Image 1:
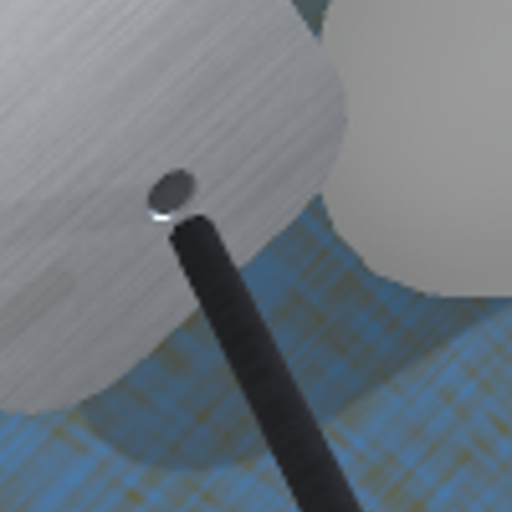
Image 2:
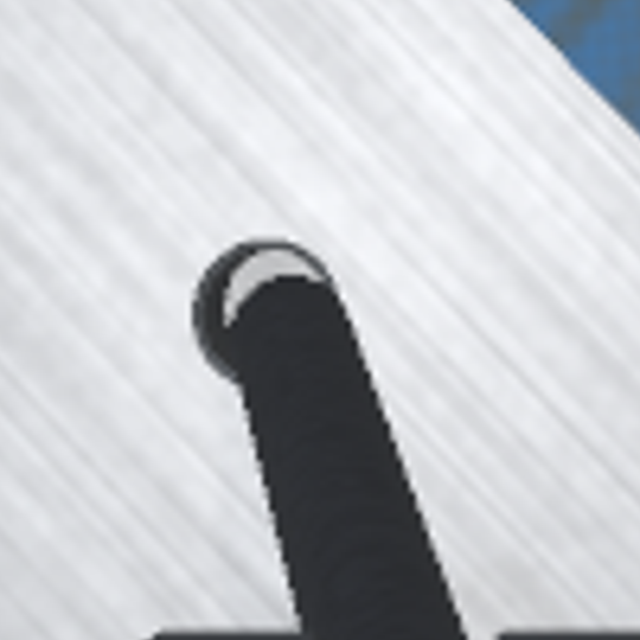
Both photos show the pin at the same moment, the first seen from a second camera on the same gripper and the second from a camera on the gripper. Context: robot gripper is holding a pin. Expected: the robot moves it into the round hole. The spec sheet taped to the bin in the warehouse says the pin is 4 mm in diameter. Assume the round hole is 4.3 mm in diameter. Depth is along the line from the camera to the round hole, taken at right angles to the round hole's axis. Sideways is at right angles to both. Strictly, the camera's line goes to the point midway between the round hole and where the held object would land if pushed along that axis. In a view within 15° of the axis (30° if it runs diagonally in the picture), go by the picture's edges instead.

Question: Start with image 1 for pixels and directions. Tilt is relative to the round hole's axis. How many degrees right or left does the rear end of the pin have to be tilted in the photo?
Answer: 11° right.
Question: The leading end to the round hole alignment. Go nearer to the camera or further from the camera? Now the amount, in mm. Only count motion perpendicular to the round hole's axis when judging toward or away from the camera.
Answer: 0 mm
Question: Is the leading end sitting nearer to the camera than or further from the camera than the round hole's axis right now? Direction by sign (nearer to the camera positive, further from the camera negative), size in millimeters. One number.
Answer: 0
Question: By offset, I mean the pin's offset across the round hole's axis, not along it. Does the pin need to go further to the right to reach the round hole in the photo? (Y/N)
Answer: Y
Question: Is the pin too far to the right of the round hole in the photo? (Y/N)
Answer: N
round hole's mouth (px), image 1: (172, 195)
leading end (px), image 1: (192, 234)
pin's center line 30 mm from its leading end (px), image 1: (322, 492)
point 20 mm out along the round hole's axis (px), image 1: (299, 326)
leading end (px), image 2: (290, 336)
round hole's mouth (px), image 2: (266, 314)
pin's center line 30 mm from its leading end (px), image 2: (368, 588)
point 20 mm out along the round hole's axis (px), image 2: (251, 324)
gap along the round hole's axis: 5 mm
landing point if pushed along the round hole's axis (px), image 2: (293, 333)
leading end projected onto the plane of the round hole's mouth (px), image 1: (163, 204)
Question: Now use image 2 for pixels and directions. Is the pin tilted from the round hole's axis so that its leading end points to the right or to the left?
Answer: left
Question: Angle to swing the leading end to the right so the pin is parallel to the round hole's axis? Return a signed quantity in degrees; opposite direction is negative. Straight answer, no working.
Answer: 5
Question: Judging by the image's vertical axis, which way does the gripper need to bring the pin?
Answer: Up
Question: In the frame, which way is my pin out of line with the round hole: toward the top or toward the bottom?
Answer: bottom
